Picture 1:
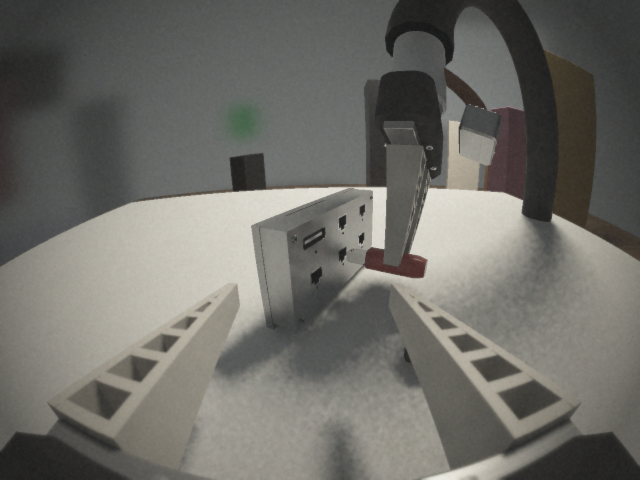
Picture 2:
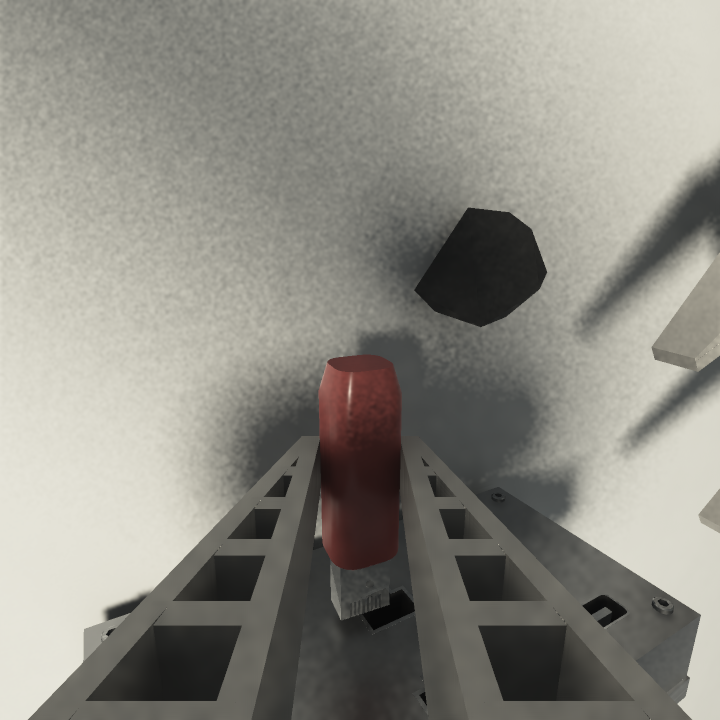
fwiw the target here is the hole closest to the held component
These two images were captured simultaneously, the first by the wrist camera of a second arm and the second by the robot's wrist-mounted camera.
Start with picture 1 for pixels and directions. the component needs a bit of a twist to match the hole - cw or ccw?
ccw
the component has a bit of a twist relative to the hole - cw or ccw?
cw
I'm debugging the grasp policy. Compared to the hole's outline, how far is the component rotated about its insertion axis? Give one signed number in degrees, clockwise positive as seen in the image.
6°
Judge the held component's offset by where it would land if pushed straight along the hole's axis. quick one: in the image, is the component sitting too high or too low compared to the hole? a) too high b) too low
a
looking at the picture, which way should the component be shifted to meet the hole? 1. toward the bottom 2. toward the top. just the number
1
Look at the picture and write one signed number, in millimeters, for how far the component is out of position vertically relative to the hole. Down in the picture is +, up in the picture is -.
-0.7 mm
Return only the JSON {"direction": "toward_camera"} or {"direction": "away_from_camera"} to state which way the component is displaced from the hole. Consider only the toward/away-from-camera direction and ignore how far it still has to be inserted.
{"direction": "away_from_camera"}
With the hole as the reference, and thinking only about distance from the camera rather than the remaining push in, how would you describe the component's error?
Further from the camera than the target
